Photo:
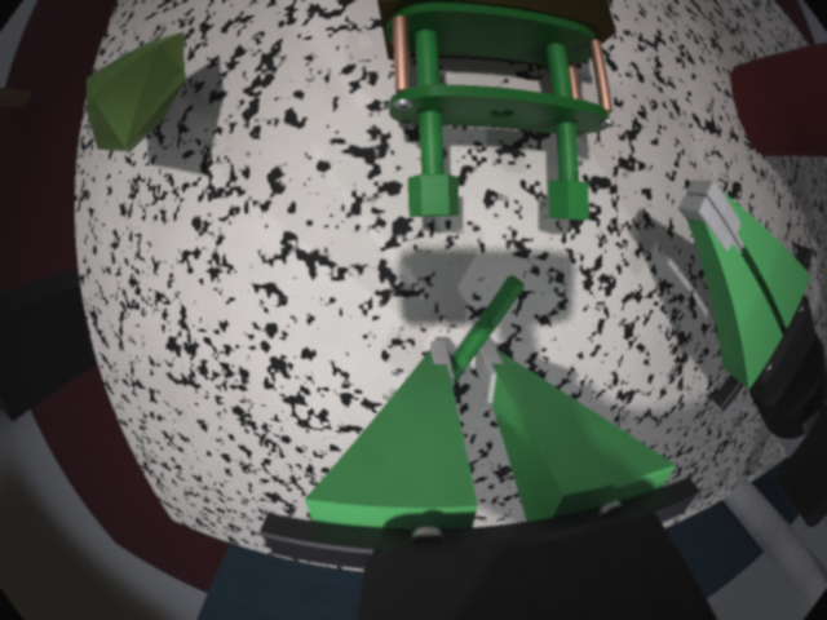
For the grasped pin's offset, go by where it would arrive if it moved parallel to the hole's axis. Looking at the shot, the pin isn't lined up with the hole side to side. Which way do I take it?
Left
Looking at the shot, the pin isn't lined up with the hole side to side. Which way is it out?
Right
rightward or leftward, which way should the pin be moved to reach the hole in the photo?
leftward
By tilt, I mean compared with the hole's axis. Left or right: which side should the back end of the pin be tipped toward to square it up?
Right
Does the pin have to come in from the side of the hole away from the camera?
Yes
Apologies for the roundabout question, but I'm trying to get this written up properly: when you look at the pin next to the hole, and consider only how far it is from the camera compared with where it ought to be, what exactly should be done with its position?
Move it closer to the camera
